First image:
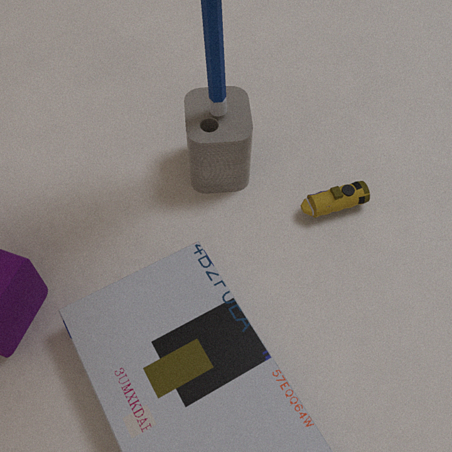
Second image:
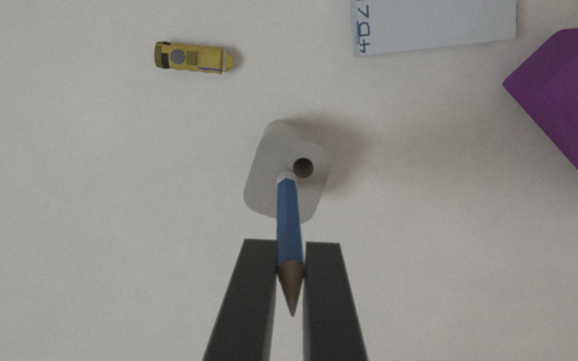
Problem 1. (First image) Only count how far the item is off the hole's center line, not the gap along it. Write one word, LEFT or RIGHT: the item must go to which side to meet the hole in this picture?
LEFT
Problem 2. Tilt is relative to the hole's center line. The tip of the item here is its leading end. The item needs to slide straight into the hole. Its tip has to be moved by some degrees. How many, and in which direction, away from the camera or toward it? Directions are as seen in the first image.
2.4 degrees, away from the camera.
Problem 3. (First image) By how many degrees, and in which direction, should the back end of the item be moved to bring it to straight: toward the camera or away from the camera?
2.4°, toward the camera
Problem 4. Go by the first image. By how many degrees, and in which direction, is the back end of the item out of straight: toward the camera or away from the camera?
2.4°, away from the camera
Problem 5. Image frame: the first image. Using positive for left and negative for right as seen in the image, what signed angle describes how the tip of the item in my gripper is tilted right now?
-2.4°
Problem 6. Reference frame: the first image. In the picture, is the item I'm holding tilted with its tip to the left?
No
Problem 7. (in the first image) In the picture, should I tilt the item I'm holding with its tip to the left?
Yes
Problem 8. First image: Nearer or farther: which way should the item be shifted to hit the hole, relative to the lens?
Nearer
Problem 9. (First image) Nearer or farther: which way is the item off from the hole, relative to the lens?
Farther
